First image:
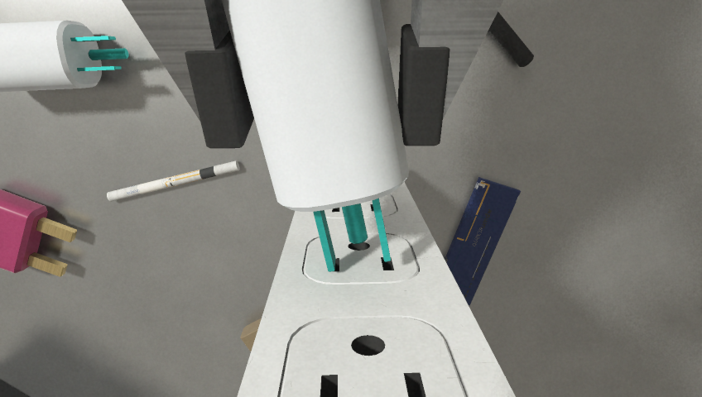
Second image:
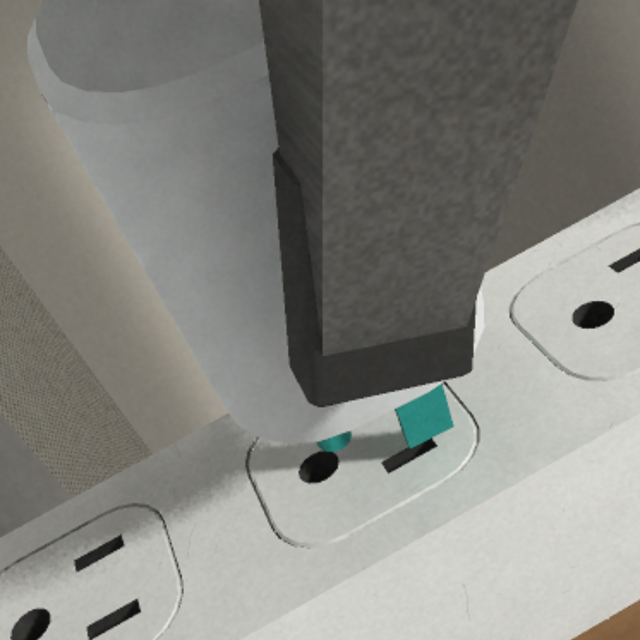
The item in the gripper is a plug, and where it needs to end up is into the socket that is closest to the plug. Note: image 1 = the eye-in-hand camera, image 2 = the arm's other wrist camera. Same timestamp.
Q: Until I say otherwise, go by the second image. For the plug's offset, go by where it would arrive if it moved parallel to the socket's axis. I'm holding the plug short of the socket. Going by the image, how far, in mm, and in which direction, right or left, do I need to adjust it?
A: 4 mm, left
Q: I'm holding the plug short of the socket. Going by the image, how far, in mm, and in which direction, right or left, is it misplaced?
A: 4 mm, right
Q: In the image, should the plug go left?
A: Yes
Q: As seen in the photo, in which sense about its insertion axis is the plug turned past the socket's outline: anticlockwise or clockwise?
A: clockwise
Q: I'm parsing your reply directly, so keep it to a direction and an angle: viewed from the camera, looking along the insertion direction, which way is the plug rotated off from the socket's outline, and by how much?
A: clockwise 2°
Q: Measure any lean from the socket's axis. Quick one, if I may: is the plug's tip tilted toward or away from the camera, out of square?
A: Away
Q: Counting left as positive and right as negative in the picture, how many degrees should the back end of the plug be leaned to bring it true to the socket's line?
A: 3°
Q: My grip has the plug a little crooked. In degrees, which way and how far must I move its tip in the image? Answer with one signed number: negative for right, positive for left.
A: -3°
